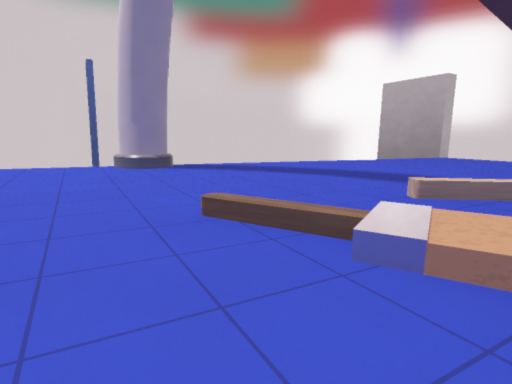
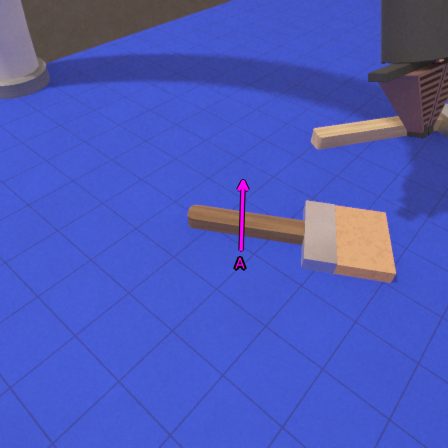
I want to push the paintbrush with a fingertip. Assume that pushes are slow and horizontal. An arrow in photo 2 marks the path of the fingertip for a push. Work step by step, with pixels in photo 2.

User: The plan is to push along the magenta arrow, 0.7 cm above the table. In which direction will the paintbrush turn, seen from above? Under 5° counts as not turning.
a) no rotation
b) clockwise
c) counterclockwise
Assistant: Center of mass: [312, 234]
Path: [241, 249] to [243, 181]
Looking along the push, its line passes 6.1 cm left of the center of mass.
Pushing on the left turns it clockwise.
Answer: b
